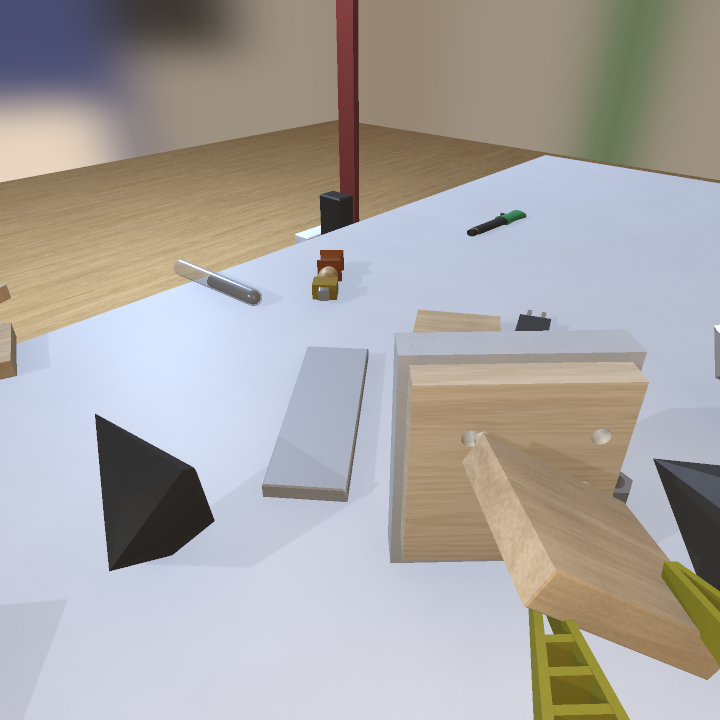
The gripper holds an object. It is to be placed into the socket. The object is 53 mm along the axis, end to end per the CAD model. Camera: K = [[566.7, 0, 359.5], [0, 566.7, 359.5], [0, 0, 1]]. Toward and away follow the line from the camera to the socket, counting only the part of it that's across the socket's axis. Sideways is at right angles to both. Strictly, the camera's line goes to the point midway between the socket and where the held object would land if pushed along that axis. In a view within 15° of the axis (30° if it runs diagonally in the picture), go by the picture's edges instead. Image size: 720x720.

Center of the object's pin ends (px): [533, 463]
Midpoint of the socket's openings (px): [536, 437]
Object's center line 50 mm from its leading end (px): [628, 615]
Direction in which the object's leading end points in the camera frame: [-0.08, -0.41, 0.91]

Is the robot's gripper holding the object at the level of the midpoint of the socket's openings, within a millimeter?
Yes
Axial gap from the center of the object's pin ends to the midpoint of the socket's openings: 1 mm
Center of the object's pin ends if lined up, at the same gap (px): [537, 439]
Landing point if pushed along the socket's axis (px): [532, 461]

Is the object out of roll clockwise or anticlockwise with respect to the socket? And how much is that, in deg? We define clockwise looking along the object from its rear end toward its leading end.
Clockwise, 31 degrees

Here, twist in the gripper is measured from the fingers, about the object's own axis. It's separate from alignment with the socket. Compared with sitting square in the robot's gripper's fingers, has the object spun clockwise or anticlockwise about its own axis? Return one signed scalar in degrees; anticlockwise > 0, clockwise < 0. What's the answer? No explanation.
-31

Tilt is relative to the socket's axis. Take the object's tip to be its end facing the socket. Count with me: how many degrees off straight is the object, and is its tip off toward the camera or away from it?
6 degrees, away from the camera.

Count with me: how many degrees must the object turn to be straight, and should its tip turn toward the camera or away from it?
6 degrees, toward the camera.

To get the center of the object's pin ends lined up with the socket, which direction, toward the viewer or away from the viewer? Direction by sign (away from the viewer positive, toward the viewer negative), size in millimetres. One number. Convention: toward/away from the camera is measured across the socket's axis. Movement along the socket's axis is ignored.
-8

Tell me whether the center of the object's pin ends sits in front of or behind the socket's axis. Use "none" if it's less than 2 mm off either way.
Behind
